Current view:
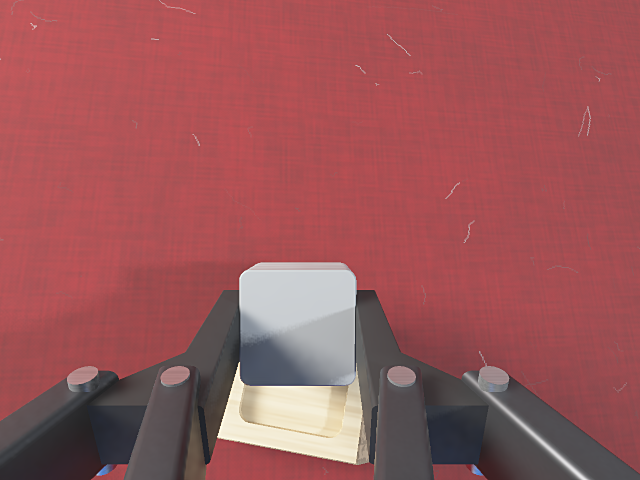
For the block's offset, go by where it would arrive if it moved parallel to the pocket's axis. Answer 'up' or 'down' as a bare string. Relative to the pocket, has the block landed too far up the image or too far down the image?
up
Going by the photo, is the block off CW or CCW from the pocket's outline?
It's off 10° CCW.
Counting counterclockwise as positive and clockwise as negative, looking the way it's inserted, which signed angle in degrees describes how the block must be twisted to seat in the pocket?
-10°
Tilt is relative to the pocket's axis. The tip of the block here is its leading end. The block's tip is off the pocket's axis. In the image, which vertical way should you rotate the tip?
Down
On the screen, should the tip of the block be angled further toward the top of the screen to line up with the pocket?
No
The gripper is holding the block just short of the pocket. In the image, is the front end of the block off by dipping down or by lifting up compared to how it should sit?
up
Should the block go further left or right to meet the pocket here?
left
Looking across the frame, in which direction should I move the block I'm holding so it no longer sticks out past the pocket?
To the left.
